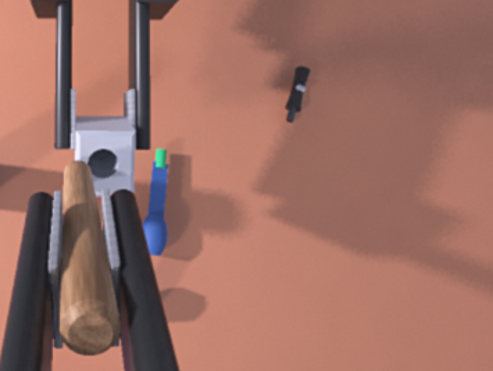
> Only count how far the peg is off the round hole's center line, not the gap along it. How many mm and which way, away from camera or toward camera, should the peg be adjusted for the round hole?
2 mm toward the camera.
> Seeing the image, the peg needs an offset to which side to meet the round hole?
The right
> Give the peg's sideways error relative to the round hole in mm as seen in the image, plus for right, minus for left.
-10 mm
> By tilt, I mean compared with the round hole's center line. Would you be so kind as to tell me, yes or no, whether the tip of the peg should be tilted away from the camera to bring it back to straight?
No
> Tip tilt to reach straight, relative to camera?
2° toward the camera.
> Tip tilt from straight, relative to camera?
2° away from the camera.
